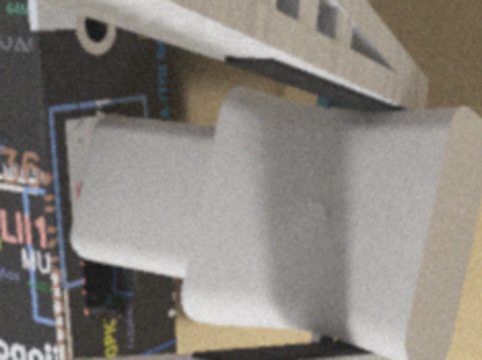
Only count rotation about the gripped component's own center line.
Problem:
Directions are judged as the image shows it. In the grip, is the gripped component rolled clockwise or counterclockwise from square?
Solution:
clockwise
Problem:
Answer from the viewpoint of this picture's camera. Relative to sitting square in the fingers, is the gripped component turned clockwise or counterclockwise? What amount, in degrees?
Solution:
clockwise, 8°
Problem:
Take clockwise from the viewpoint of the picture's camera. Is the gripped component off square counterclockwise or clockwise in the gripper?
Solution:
clockwise
